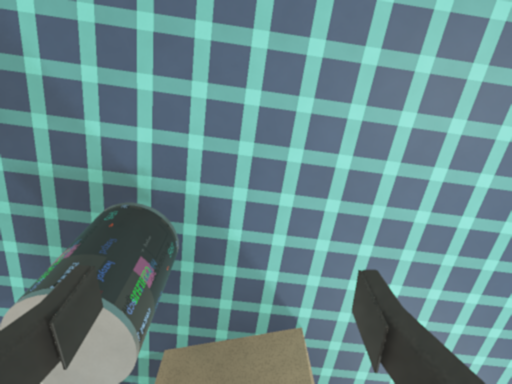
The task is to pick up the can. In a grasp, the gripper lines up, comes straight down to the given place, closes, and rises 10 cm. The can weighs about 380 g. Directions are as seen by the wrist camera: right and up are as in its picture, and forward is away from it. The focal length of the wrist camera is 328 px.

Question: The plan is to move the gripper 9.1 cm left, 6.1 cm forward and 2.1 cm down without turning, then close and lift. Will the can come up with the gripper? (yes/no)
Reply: yes
